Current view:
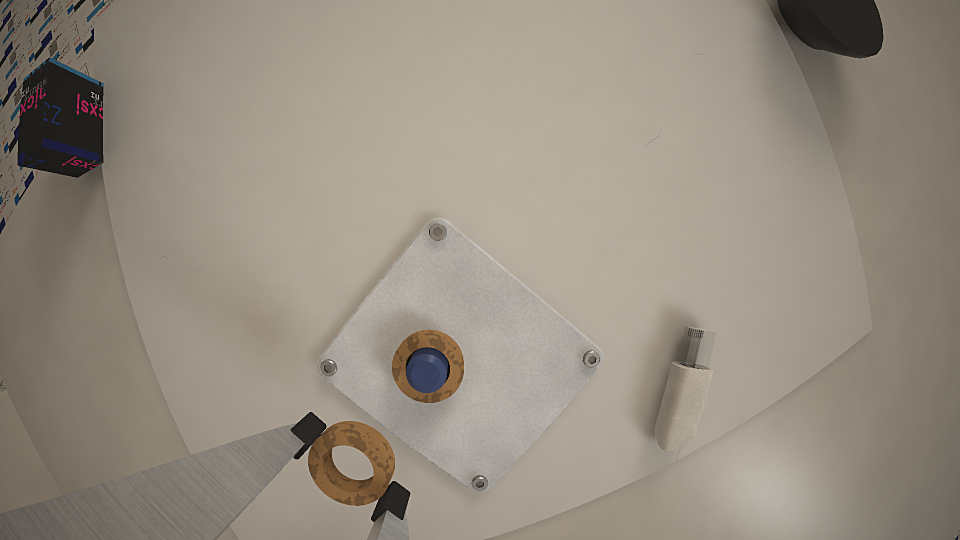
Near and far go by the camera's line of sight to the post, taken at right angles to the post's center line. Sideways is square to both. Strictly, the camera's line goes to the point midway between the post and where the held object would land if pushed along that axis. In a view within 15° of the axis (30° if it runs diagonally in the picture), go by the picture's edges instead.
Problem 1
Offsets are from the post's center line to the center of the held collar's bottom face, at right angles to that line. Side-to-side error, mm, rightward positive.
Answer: -9.6 mm
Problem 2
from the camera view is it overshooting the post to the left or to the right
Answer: to the left
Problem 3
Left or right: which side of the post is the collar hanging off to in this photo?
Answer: left
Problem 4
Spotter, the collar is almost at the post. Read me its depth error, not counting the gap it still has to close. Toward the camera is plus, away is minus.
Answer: -29.6 mm
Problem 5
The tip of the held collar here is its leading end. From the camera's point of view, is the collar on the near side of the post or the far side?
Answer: The far side.
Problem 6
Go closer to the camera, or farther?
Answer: Closer.
